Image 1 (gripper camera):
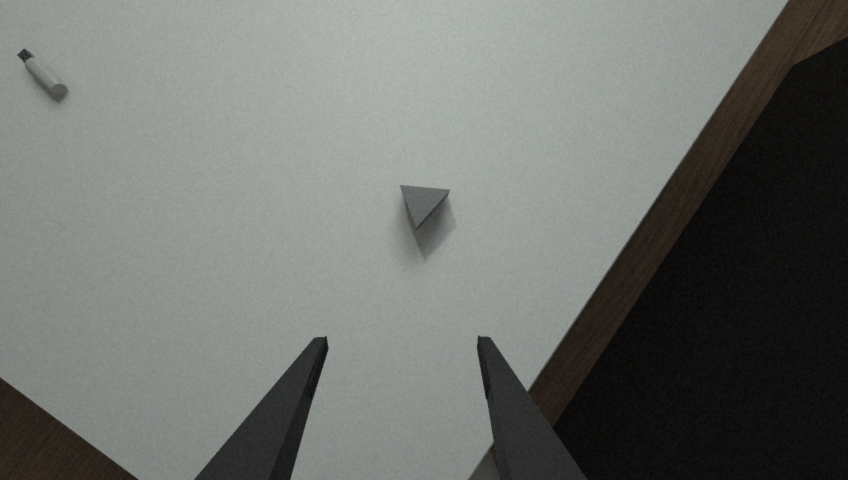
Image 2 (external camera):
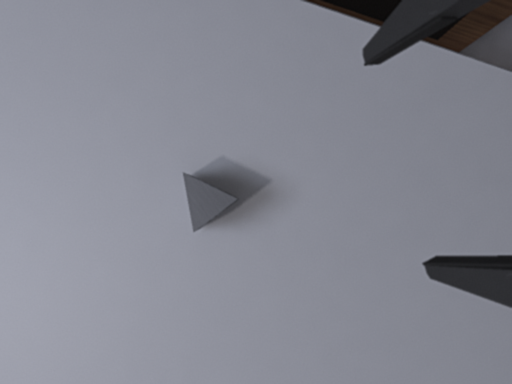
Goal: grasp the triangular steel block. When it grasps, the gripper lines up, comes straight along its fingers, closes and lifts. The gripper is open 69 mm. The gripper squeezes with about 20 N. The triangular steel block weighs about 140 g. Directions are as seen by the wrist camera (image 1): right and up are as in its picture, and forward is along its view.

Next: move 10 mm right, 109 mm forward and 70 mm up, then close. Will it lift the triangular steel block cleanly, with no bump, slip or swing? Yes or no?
No

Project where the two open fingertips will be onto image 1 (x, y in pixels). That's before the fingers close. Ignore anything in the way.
[377, 209] and [469, 209]

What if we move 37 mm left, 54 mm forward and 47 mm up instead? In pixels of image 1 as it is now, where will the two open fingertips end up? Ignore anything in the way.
[289, 240] and [403, 240]

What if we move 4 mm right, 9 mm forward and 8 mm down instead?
[340, 354] and [482, 354]
